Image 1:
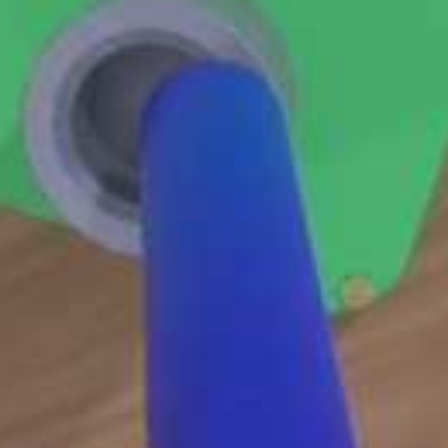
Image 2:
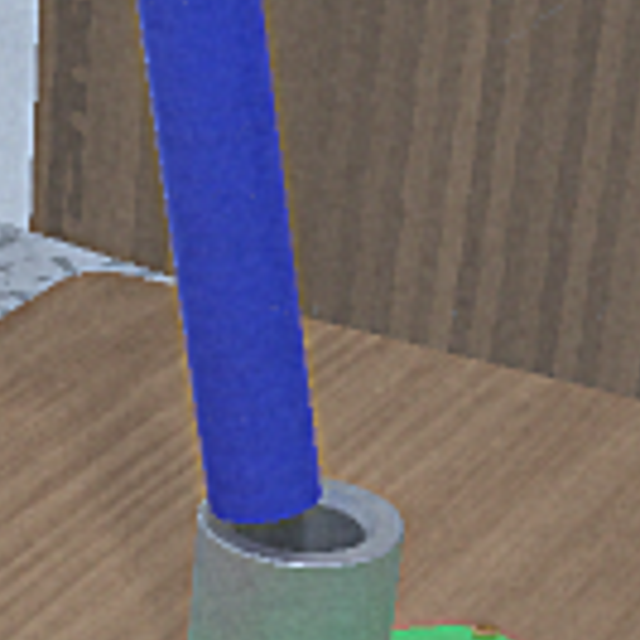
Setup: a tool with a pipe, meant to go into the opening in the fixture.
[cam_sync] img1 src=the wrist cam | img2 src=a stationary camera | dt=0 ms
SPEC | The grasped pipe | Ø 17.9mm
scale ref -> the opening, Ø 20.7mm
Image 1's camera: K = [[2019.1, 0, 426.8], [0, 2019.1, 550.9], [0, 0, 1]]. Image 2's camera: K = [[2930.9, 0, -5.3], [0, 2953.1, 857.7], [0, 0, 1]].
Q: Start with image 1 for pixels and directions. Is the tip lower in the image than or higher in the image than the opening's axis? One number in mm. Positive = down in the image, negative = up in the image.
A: -0.6

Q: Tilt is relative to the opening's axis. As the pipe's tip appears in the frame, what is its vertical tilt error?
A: Tip tilted up

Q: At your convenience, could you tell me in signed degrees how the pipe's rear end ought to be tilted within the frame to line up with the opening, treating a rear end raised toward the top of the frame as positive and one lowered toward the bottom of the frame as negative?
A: +9.9°

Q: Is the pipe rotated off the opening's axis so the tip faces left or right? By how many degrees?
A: left, 7.1 degrees

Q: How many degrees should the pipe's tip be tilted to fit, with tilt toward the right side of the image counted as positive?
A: 7.1°

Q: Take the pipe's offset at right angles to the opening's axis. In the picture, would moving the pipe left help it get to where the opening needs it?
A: Yes

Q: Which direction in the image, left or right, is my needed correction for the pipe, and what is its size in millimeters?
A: Left, 8.4 mm
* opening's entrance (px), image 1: (150, 128)
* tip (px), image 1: (213, 130)
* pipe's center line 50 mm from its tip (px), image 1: (231, 284)
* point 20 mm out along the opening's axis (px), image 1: (129, 153)
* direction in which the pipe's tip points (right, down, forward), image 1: [-0.13, -0.49, 0.86]
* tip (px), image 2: (265, 500)
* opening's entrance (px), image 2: (301, 517)
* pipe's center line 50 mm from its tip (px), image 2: (224, 188)
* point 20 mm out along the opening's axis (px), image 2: (312, 401)
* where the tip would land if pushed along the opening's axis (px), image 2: (262, 531)
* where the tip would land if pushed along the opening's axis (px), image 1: (217, 124)
